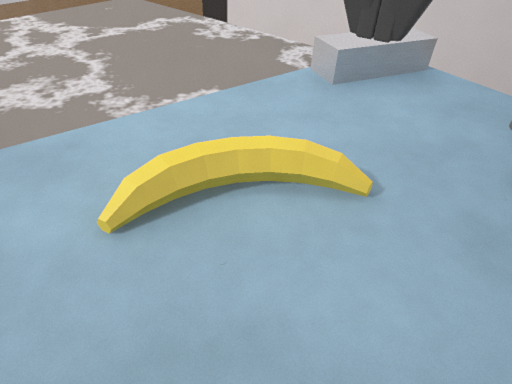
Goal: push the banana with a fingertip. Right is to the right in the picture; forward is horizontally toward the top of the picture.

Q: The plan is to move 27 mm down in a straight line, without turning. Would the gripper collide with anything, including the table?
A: No.
